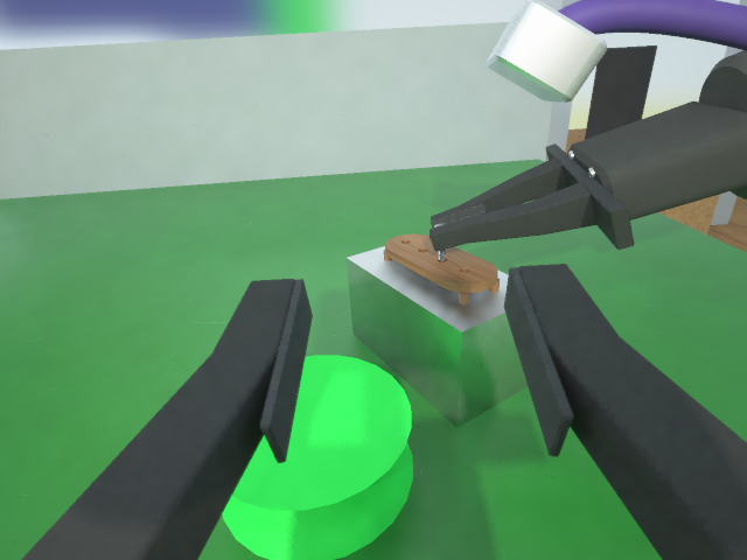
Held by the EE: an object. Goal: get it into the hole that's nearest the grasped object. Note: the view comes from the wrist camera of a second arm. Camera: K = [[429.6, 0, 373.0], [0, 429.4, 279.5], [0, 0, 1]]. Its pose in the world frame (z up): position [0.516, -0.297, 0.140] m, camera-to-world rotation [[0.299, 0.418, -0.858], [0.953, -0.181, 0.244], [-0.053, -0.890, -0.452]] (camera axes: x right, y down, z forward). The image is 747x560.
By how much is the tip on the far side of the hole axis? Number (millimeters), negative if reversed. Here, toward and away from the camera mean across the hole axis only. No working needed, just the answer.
0.1
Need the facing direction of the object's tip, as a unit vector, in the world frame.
[-0.03, -0.01, -1.00]
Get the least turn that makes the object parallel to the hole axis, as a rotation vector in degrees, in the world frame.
[1, -2, 0]
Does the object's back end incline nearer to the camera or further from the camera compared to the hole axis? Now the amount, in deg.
Unclear from this view: somewhere between 20 deg nearer and 21 deg further. A closer look or another angle would help.
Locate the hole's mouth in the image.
[442, 259]
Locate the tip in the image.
[441, 259]
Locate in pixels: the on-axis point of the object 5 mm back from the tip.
[442, 251]
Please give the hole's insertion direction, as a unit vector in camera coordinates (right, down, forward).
[0.05, 0.89, 0.45]
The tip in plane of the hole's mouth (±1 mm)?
Yes
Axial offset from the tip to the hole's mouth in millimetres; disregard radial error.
0.2 mm
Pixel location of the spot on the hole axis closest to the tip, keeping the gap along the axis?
[442, 259]
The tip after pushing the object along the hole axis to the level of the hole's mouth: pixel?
[441, 259]
